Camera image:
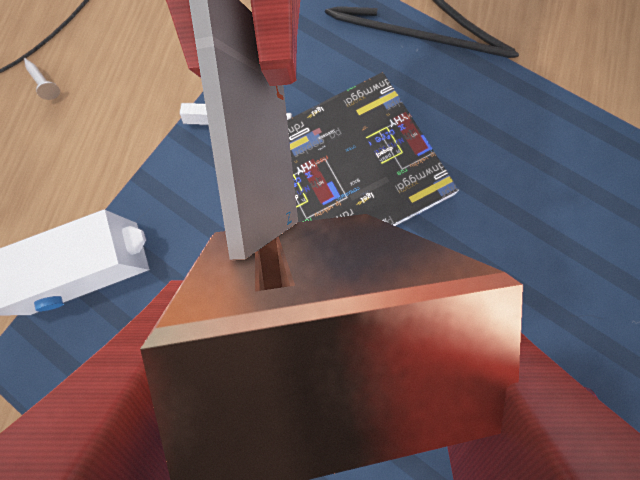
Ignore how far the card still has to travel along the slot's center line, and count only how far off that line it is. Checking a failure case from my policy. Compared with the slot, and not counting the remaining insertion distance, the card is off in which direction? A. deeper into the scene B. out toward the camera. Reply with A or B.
A
